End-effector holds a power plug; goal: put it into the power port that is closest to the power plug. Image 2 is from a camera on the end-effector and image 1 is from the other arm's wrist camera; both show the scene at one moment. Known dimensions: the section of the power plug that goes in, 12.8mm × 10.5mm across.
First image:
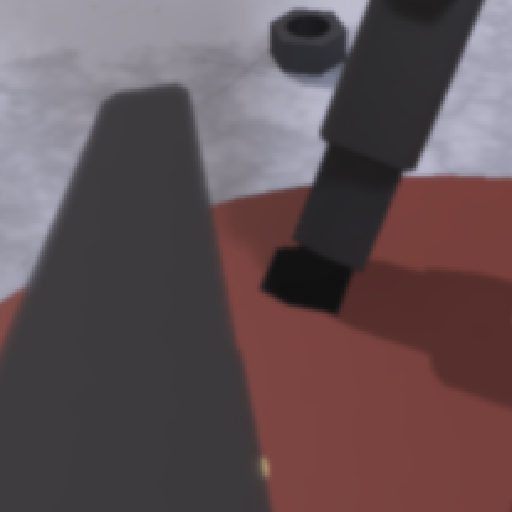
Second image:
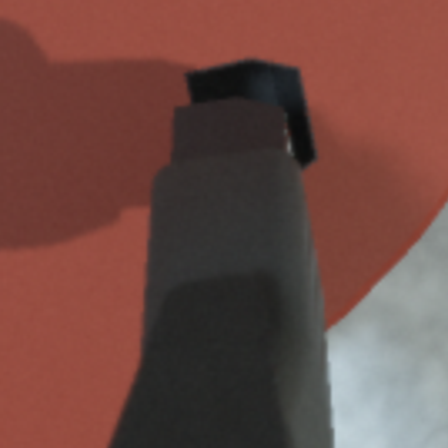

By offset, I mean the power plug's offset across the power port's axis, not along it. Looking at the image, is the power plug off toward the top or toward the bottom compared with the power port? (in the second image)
It's off toward the bottom of the image.

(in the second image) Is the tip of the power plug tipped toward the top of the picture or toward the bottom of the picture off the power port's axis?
Up

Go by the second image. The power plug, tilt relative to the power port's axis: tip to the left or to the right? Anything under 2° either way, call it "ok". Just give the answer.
Right

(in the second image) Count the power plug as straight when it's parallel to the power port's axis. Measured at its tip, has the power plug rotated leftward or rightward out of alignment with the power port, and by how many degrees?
Rightward, 9°
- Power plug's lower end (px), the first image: [332, 244]
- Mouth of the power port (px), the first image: [307, 275]
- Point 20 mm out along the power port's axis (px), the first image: [312, 158]
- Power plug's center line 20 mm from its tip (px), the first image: [384, 111]
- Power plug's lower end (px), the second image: [238, 153]
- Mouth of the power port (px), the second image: [254, 126]
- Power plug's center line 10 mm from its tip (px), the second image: [239, 208]
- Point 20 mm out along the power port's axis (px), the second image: [295, 154]
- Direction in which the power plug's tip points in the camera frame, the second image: [0.05, -0.63, 0.77]
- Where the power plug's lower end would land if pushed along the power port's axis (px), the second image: [229, 145]
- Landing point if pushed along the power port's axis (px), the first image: [330, 273]
